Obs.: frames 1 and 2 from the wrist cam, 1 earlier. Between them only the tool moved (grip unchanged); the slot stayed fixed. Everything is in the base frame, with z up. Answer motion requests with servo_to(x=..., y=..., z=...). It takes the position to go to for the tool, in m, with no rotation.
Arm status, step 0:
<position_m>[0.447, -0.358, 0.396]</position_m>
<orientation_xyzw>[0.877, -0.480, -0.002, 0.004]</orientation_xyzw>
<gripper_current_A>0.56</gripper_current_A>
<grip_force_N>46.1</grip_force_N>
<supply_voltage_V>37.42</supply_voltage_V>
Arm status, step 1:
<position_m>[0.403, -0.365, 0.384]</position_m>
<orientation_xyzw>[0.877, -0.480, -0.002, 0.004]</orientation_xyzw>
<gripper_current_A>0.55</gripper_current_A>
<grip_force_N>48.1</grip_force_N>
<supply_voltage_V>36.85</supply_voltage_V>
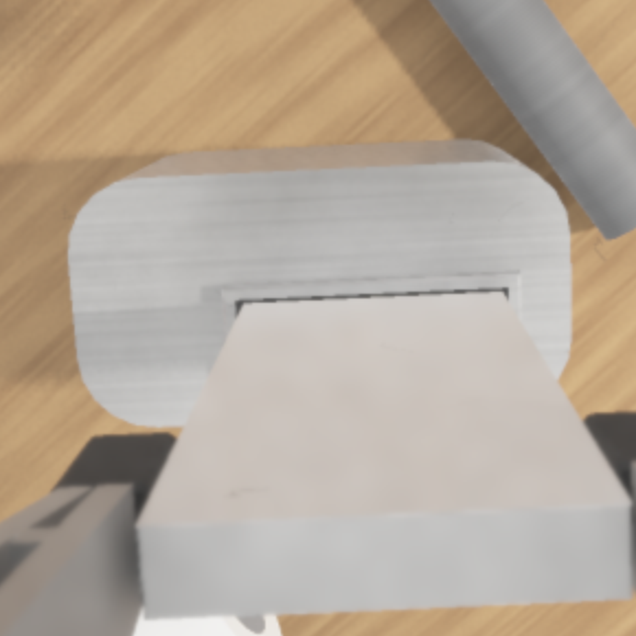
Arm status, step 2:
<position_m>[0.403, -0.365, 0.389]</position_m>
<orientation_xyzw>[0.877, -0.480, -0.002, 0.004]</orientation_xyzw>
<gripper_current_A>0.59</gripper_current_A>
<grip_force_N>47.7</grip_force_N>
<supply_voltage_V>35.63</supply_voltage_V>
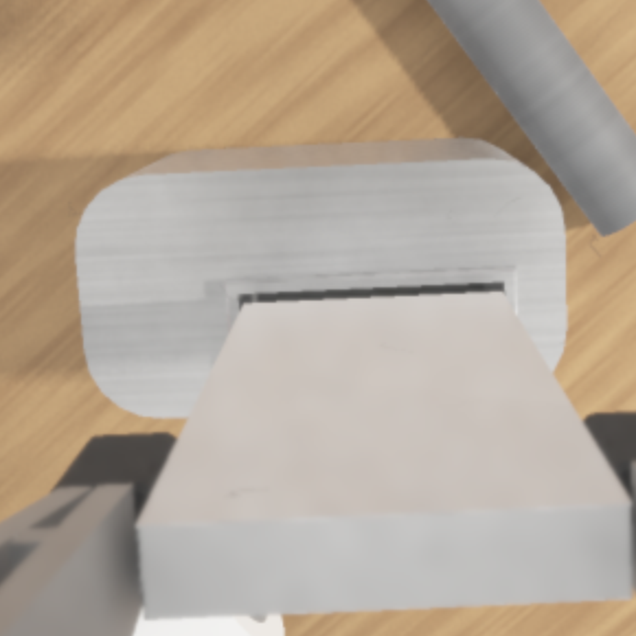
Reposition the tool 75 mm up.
servo_to(x=0.403, y=-0.365, z=0.464)
